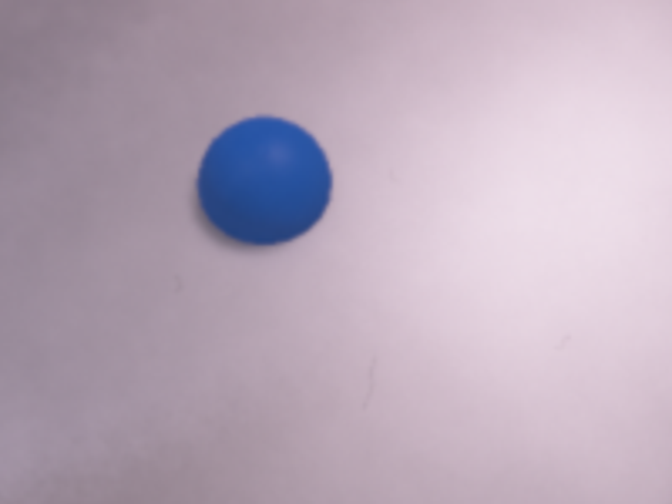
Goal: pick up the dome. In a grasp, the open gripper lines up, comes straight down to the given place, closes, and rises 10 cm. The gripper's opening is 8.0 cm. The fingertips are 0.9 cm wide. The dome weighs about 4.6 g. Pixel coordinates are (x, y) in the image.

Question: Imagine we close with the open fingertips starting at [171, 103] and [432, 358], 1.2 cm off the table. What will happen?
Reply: It slips out of the fingers as they lift.
